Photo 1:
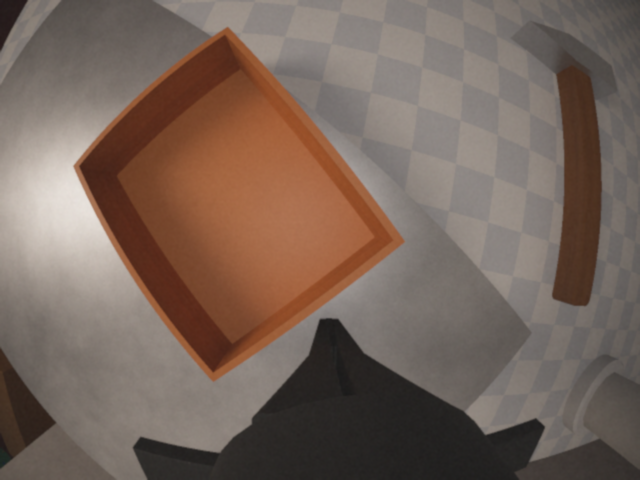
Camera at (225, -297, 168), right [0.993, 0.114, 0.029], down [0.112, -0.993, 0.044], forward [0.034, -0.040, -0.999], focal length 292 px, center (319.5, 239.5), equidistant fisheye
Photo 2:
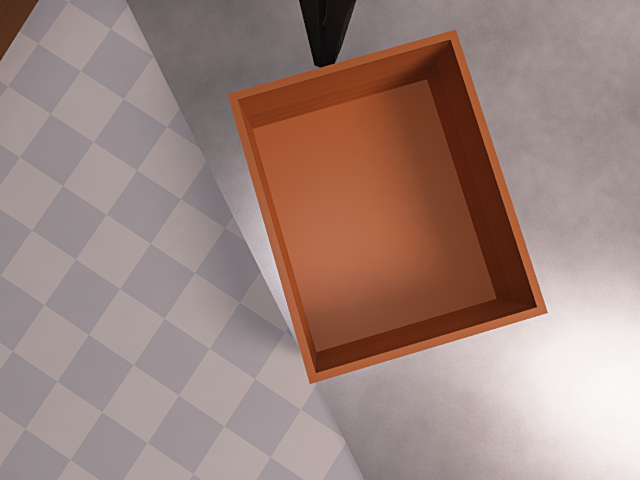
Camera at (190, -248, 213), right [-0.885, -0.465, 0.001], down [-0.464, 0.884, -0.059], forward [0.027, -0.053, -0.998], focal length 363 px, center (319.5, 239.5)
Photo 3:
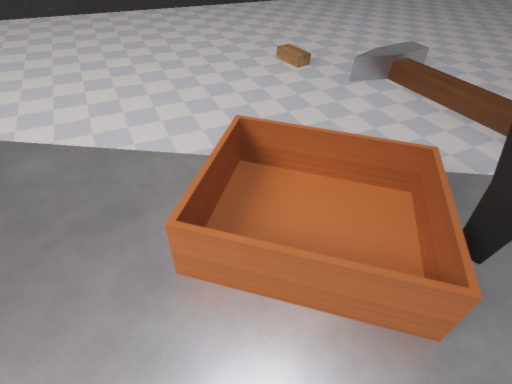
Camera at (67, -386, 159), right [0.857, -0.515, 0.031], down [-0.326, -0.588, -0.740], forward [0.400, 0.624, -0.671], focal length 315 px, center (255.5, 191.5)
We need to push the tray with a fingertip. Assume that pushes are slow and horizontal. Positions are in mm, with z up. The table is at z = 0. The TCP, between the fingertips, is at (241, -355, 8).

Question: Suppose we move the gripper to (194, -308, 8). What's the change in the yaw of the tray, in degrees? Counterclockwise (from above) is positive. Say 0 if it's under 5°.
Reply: 0

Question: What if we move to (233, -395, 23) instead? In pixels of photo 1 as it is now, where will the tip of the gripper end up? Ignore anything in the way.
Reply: (306, 400)

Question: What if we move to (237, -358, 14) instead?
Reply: (322, 338)

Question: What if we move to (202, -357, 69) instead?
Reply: (235, 376)

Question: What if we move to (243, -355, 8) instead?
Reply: (331, 331)

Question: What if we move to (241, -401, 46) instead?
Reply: (321, 435)
